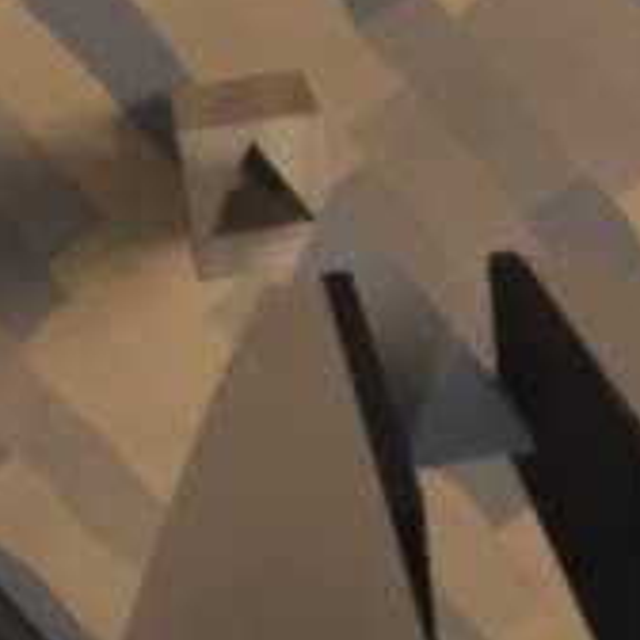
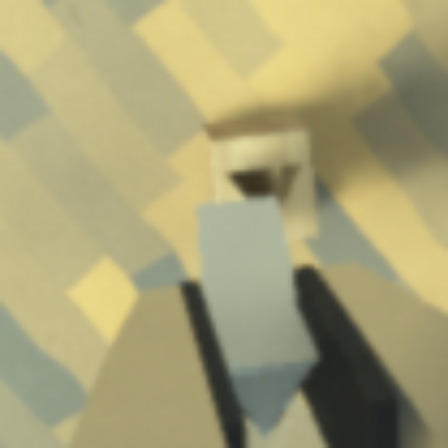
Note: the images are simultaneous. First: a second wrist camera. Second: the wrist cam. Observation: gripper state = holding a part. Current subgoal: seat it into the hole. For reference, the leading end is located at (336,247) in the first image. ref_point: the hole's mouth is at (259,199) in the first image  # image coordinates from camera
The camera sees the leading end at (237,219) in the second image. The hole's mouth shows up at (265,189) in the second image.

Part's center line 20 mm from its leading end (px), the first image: (383,310)
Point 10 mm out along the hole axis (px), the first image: (270,237)
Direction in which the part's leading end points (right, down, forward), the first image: [-0.13, -0.08, 0.99]
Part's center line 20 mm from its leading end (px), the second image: (247,285)
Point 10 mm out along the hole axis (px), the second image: (274,205)
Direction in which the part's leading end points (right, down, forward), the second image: [0.04, -0.27, 0.96]
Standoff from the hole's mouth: 15 mm
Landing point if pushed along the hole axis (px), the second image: (227,195)
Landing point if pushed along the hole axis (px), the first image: (313,190)

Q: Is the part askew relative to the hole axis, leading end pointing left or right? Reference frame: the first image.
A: Left

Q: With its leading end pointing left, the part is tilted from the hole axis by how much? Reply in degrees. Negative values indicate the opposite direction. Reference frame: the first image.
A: 5

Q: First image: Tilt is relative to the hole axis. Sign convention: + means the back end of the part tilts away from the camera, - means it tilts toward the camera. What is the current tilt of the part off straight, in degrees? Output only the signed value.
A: -8

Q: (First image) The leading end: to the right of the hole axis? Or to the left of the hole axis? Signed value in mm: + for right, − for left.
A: 6

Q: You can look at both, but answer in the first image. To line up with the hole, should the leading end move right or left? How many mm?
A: 6 mm left
